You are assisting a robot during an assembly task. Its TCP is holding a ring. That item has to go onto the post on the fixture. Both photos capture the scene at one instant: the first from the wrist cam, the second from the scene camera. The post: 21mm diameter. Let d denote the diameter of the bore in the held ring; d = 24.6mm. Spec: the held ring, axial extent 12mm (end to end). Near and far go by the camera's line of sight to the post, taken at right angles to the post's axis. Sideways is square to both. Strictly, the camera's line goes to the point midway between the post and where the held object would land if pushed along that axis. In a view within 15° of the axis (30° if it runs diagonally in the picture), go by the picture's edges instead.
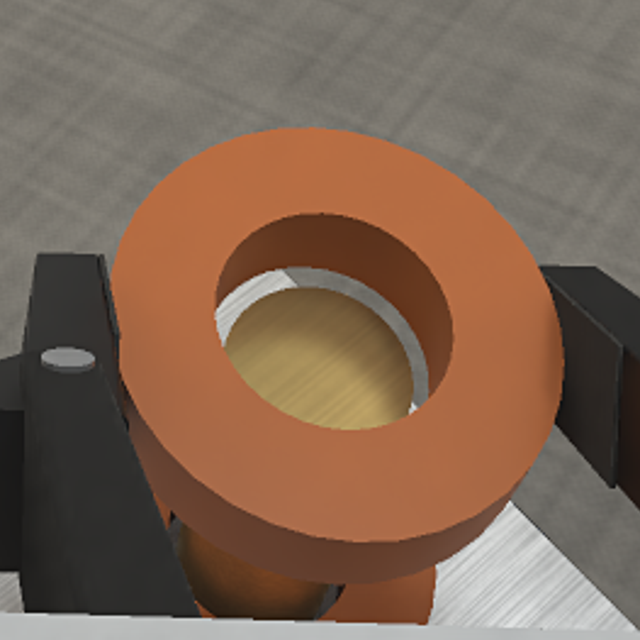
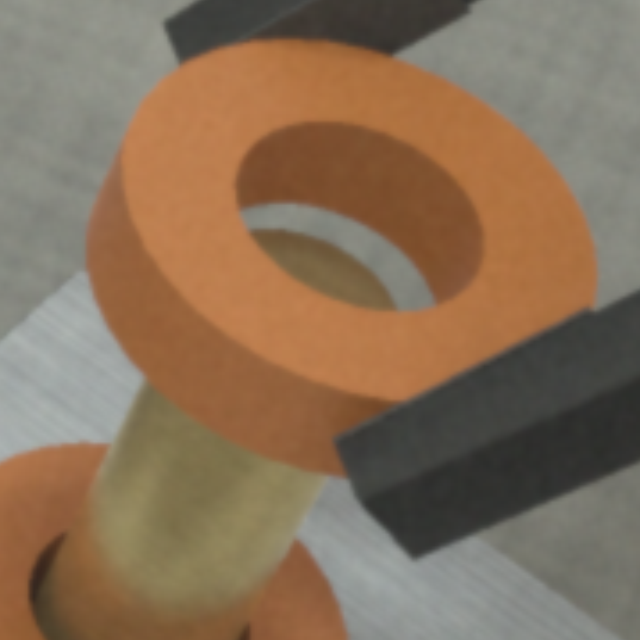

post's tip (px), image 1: x=317, y=372
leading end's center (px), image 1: x=315, y=367
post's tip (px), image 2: x=298, y=308
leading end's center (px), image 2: x=316, y=296
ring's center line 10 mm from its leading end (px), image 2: x=352, y=228
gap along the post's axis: 2.6 mm
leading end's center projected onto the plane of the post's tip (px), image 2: x=307, y=313
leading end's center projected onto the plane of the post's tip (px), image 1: x=311, y=378
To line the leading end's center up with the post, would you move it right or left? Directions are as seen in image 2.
left
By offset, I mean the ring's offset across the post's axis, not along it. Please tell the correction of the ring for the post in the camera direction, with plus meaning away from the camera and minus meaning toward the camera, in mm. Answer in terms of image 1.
+1.0 mm
